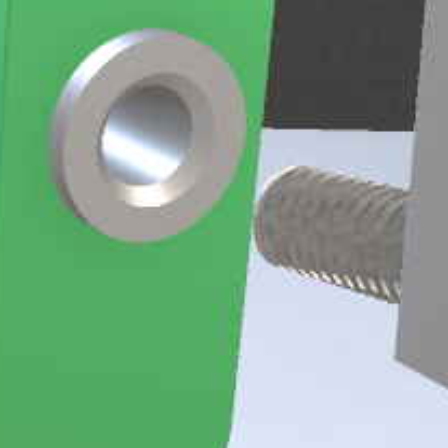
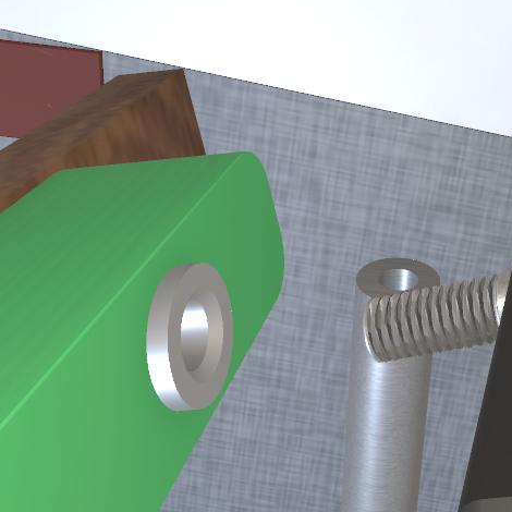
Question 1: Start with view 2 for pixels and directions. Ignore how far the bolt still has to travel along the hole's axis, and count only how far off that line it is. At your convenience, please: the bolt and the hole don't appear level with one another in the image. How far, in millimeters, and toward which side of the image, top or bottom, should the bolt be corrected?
Toward the top, 2.1 mm
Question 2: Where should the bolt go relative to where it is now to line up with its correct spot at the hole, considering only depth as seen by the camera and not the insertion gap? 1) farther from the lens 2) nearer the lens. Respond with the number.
2
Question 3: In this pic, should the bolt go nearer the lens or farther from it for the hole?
Nearer
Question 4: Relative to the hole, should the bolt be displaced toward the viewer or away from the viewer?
Toward the viewer
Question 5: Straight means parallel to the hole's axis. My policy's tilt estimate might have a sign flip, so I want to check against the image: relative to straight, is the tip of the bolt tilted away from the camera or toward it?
The tip is tilted away from the camera.
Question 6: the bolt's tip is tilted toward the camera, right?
no
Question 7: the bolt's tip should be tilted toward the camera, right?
yes
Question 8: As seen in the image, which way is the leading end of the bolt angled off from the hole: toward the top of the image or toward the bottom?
bottom
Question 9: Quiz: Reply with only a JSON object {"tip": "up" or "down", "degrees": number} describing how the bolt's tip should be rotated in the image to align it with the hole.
{"tip": "up", "degrees": 5}
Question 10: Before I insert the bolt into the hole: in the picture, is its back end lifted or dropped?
Lifted
